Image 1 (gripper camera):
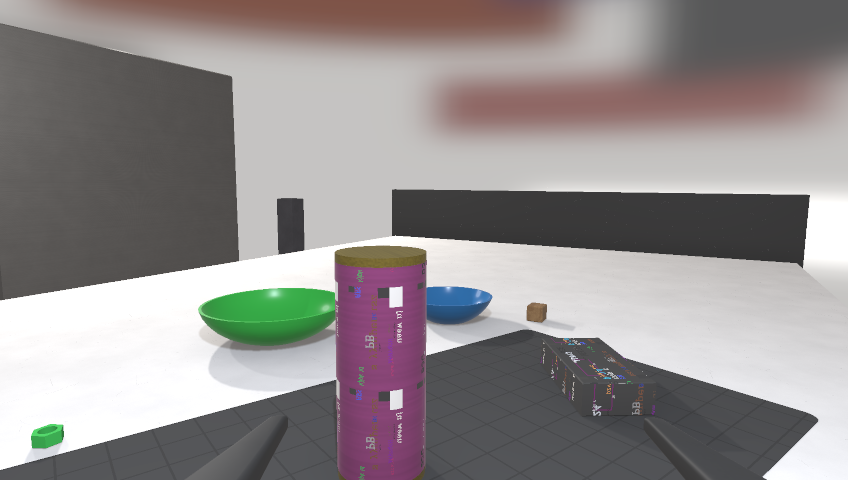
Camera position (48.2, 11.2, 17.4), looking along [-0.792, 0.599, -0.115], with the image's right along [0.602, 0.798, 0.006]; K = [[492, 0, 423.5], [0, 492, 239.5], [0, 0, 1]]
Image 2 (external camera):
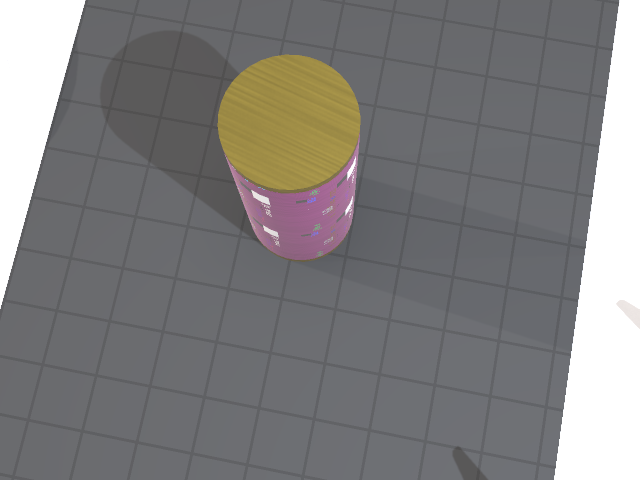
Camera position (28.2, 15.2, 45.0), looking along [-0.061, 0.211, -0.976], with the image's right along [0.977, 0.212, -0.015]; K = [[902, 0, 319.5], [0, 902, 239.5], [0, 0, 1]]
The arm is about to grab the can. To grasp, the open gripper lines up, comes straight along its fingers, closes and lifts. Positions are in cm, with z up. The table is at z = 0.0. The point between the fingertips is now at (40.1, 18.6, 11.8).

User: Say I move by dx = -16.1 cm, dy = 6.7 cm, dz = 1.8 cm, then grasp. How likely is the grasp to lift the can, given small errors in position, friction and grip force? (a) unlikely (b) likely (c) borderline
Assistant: c

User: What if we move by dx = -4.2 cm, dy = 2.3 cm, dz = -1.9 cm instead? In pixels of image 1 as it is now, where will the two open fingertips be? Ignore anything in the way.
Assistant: (307, 408) and (556, 409)

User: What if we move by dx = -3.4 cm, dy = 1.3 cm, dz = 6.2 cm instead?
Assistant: (279, 160) and (567, 162)

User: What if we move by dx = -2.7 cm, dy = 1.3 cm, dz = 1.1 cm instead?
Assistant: (295, 335) and (581, 337)

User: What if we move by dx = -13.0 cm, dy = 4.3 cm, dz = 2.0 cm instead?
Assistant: (268, 254) and (438, 255)

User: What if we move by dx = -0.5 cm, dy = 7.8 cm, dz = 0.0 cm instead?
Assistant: (504, 349) and (751, 351)

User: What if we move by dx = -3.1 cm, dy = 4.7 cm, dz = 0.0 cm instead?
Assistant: (387, 346) and (630, 348)

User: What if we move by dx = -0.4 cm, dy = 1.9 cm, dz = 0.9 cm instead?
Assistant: (351, 360) and (668, 362)
